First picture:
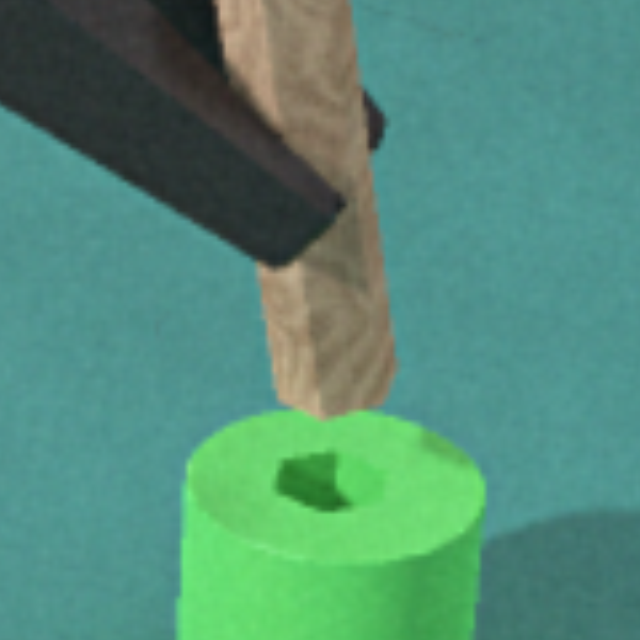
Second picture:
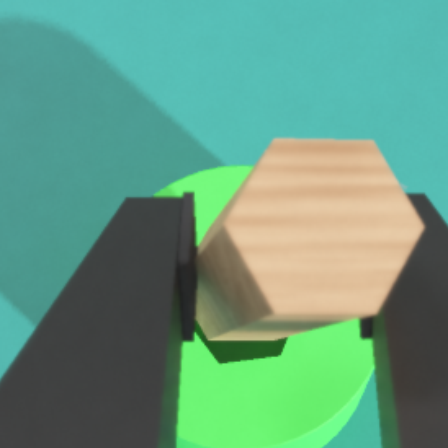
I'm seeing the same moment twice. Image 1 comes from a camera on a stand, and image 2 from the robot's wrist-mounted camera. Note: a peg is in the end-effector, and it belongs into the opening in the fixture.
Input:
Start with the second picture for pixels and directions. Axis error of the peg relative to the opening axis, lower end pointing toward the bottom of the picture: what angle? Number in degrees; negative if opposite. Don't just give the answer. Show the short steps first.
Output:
Lower end at (240, 283)
50 mm back along its center line: (286, 252)
If it were straight, that would be at (232, 191)
The difference has a component of 59.1 px toward the bottom of the picture
At about 8.01 px/mm, that's 59.1 / 8.01 = 7.4 mm
Its upper end leans asin(7.4 / 50) = 9° that way, so its lower end points toward the top of the picture
So: -9
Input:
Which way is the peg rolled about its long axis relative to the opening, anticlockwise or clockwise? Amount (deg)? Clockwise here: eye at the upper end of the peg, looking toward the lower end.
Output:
clockwise, 7°
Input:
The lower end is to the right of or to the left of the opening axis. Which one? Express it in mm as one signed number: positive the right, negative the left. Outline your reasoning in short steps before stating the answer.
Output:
Lower end at (240, 283), opening at (243, 307)
Gap along the axis ≈ 18.1 mm
Pushed straight in, it lands at (243, 307)
Its miss has a component of 0.0 px to the left
Scale that way ≈ 5.94 px/mm
Offset = 0.0 / 5.94 = 0.0 mm
So: 0.0
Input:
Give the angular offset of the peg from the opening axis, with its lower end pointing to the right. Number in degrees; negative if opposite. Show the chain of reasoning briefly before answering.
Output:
Lower end at (240, 283)
50 mm back along its center line: (286, 252)
If it were straight, that would be at (232, 191)
The difference has a component of 53.7 px to the right
At about 8.33 px/mm, that's 53.7 / 8.33 = 6.4 mm
Its upper end leans asin(6.4 / 50) = 7° that way, so its lower end points to the left
So: -7
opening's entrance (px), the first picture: (331, 481)
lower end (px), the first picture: (337, 384)
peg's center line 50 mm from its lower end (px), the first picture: (300, 116)
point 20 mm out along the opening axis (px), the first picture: (338, 374)
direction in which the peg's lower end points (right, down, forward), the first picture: [0.08, 0.80, 0.60]
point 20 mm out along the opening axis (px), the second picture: (240, 281)
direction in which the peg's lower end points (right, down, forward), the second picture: [-0.12, 0.18, 0.98]
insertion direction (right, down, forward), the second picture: [0.01, 0.32, 0.95]
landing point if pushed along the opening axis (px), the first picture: (331, 481)
